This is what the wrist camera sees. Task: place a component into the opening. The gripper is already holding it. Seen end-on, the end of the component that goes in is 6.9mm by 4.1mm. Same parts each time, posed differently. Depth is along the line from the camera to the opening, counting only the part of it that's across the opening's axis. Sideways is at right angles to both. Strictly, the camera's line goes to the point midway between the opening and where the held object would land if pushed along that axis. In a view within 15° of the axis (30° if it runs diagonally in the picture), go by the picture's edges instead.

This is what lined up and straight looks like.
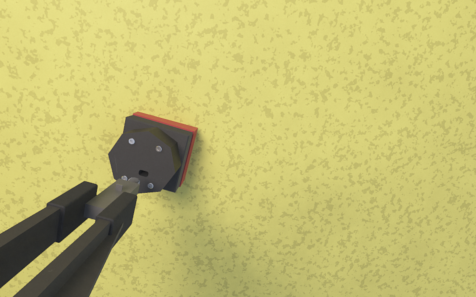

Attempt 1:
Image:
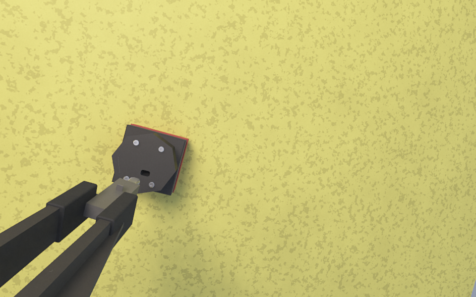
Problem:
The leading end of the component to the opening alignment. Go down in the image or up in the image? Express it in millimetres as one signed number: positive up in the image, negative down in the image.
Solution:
0
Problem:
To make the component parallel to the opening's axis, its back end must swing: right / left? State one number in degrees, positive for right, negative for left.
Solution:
+9
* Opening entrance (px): (145, 173)

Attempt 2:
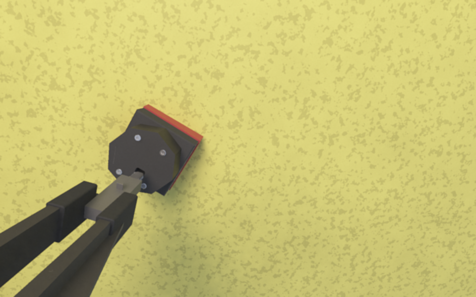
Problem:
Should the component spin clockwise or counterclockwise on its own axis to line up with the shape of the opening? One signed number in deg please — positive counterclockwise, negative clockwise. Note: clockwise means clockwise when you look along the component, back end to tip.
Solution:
-16
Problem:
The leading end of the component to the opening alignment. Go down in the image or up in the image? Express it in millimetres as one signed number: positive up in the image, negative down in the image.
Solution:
-1
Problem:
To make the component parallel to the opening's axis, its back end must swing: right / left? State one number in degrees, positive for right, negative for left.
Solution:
+4
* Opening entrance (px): (139, 172)

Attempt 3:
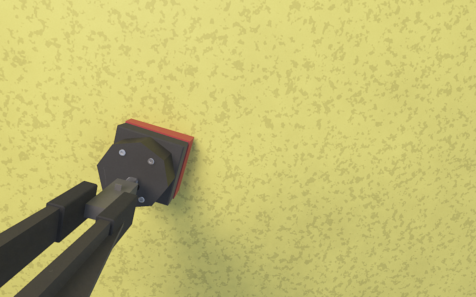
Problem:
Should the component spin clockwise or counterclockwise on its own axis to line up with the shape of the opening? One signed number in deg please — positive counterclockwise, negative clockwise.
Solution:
-2
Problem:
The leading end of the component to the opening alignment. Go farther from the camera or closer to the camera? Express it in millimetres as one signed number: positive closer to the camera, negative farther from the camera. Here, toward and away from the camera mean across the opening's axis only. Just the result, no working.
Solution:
-4
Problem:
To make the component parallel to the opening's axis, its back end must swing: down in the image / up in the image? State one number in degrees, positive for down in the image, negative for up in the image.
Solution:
-2
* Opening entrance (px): (134, 186)

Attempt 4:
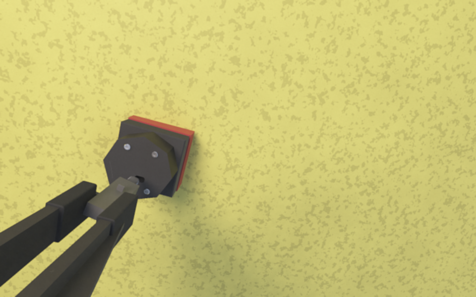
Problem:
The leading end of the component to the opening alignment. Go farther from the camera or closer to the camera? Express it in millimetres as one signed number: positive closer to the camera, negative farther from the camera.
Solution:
-3
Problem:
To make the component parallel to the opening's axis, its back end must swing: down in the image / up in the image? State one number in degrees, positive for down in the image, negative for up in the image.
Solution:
0
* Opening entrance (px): (139, 179)

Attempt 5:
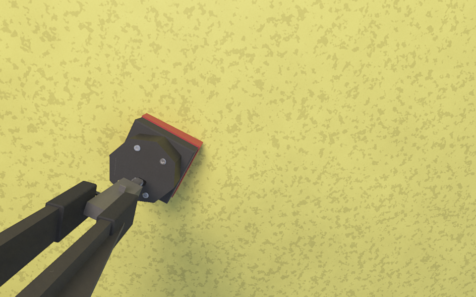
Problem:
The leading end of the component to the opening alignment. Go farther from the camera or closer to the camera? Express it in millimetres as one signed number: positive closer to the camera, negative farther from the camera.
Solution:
-4
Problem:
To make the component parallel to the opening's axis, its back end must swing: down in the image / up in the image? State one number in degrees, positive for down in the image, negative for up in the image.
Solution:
+3
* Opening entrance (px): (141, 181)

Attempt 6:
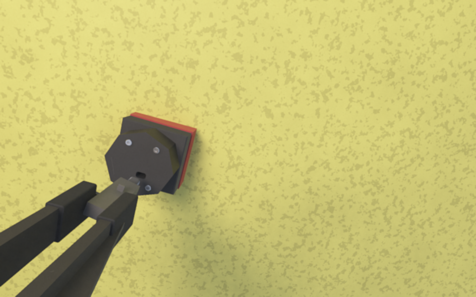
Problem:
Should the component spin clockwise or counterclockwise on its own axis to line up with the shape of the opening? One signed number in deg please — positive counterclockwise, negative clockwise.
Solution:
+11
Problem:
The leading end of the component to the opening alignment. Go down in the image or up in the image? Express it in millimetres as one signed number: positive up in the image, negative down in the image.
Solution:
0
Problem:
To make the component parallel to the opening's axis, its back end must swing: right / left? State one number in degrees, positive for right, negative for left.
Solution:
0
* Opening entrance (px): (140, 175)

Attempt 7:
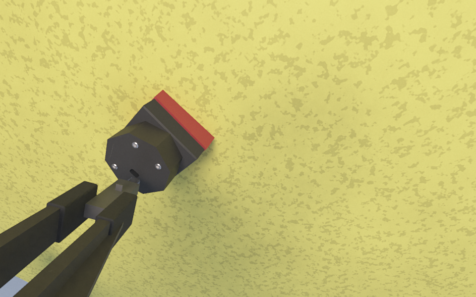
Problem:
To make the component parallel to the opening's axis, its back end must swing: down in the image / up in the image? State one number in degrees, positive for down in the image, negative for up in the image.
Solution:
+2
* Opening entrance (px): (134, 173)
